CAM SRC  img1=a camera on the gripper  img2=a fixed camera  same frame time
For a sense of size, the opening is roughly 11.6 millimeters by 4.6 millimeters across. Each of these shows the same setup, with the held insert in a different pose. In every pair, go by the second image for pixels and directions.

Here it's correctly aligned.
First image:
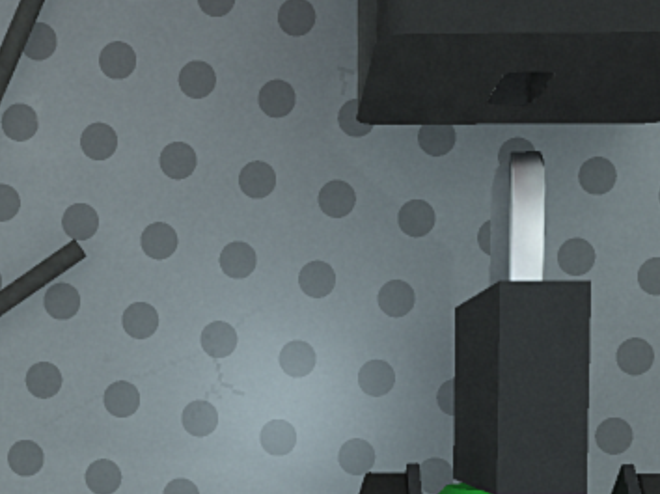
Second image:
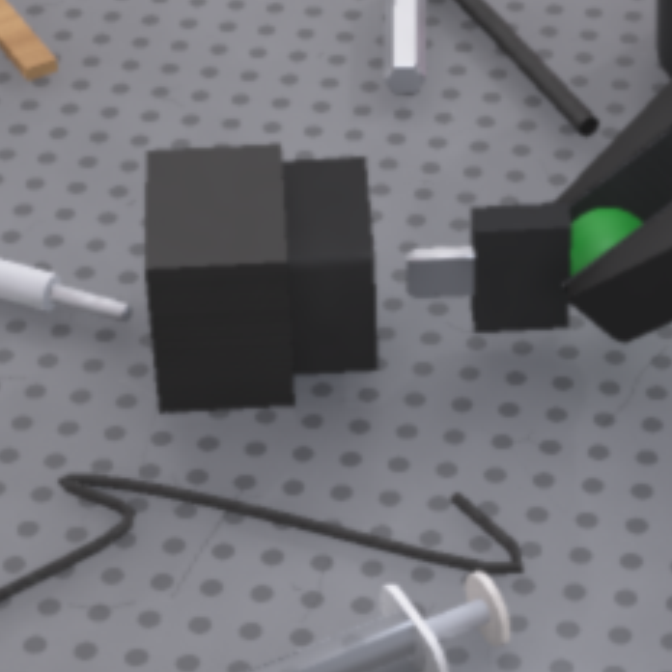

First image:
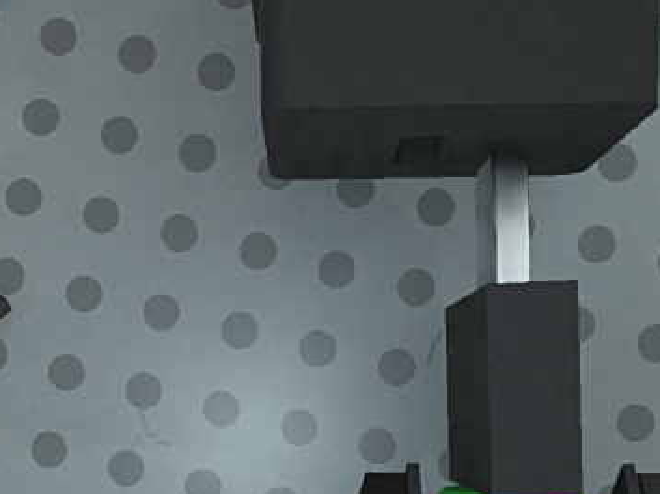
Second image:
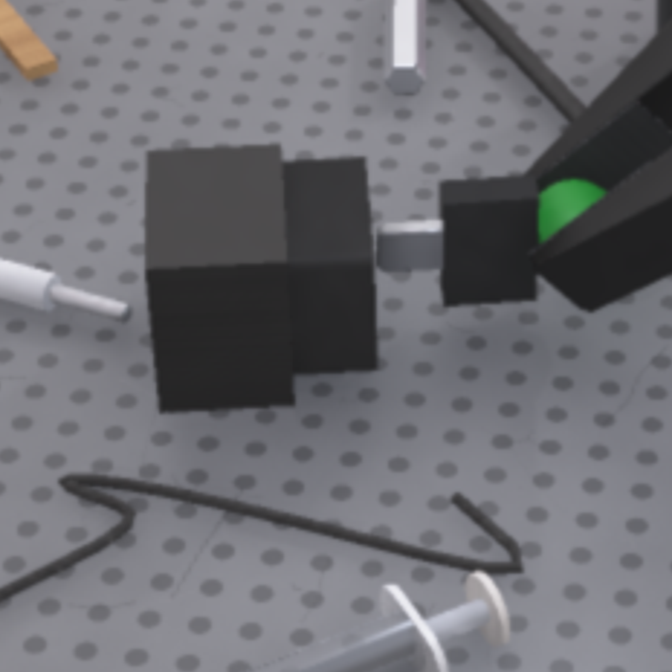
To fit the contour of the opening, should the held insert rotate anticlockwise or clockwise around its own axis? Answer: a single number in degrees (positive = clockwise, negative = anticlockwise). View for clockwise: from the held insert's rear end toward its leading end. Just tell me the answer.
-1

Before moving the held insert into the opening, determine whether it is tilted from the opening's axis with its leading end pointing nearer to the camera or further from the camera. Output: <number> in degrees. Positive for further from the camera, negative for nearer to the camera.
-2

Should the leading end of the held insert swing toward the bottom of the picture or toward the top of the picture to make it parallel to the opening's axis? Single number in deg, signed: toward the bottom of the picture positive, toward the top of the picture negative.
-1

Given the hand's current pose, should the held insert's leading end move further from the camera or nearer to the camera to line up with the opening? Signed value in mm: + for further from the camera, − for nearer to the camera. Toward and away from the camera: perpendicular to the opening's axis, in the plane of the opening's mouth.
-5.6
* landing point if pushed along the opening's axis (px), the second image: (370, 249)
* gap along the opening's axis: 1.3 mm

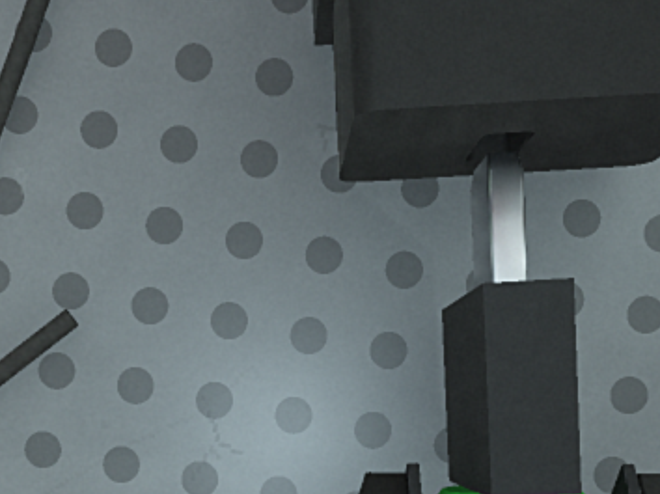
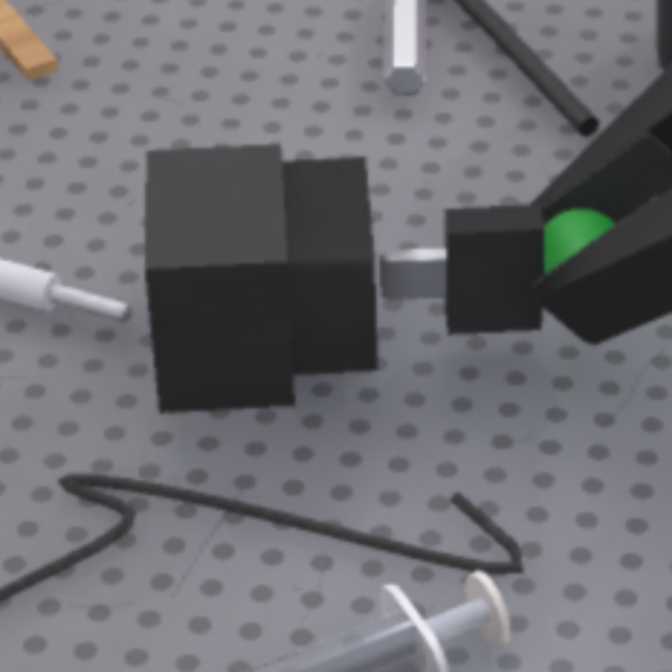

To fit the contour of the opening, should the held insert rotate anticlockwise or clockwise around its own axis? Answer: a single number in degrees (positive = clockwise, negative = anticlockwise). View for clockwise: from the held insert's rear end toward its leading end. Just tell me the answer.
0

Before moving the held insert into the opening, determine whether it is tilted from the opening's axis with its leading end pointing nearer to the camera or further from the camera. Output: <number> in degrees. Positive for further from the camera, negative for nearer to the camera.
0

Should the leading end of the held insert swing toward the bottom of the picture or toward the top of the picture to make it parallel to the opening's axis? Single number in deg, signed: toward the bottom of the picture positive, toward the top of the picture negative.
0

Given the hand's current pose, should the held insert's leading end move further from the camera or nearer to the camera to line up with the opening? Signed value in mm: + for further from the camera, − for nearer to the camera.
0.6
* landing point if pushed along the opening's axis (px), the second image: (372, 276)
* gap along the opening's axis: 1.5 mm

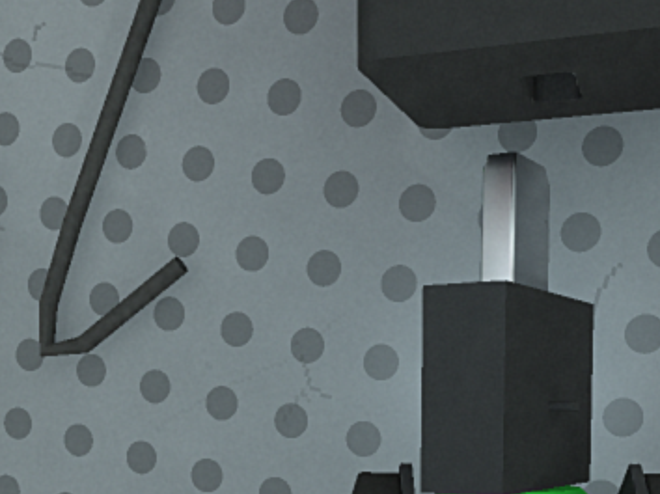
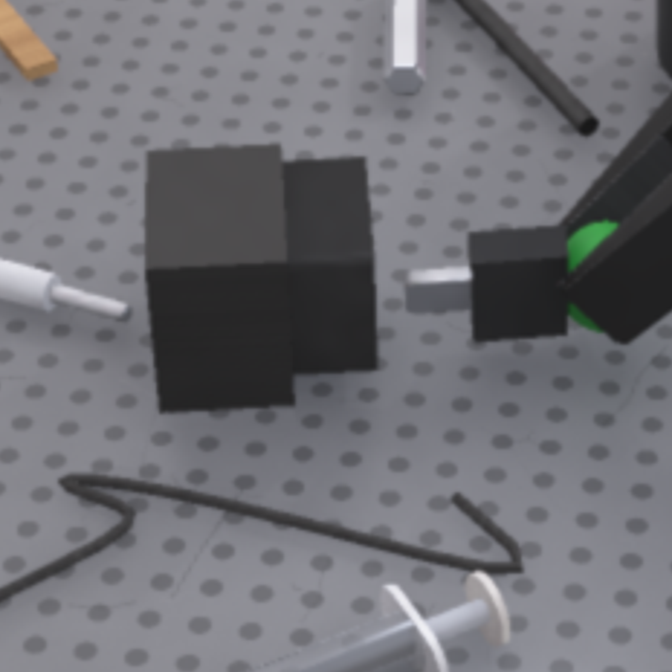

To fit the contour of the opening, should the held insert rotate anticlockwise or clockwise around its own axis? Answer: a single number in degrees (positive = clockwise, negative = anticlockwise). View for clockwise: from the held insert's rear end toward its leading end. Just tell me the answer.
13

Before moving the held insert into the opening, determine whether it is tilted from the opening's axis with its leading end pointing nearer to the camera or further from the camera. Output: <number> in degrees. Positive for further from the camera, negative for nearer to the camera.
2

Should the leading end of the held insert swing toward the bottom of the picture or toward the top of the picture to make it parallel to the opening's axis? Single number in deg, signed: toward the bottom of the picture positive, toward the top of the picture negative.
-1

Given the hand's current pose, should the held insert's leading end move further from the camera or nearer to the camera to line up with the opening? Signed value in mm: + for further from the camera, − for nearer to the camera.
1.5
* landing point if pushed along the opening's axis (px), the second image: (373, 295)
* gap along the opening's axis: 6.2 mm

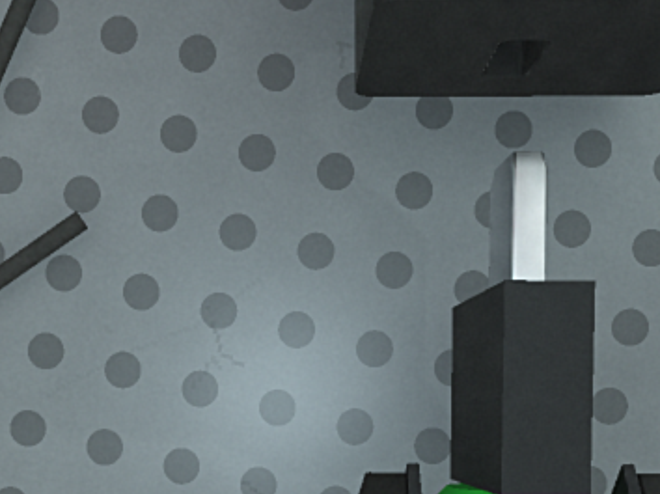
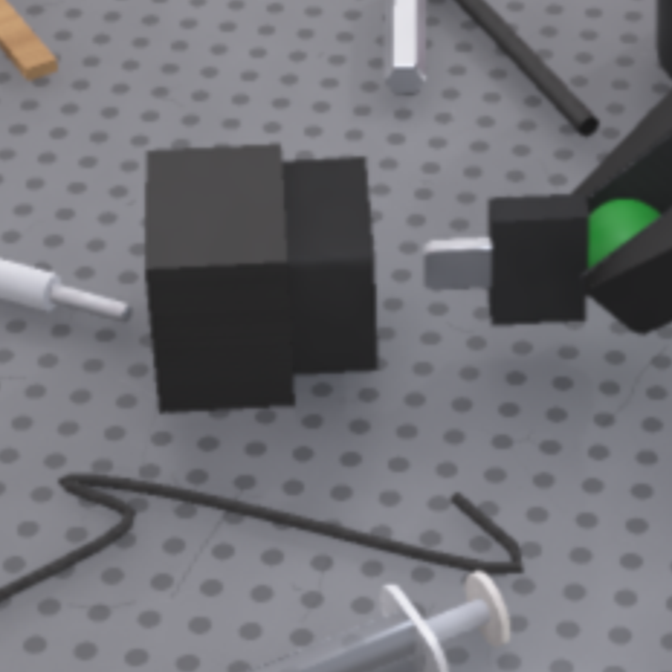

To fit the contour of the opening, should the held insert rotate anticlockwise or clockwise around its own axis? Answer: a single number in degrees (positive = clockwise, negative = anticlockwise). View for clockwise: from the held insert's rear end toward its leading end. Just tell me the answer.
-2

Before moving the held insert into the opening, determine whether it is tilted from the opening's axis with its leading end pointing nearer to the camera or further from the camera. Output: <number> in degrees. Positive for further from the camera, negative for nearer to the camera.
0

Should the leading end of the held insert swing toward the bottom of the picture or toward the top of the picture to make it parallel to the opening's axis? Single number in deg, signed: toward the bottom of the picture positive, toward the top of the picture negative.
0

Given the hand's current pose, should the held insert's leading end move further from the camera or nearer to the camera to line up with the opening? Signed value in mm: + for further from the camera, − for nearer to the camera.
1.0
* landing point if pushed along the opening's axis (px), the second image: (372, 268)
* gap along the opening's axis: 10.4 mm
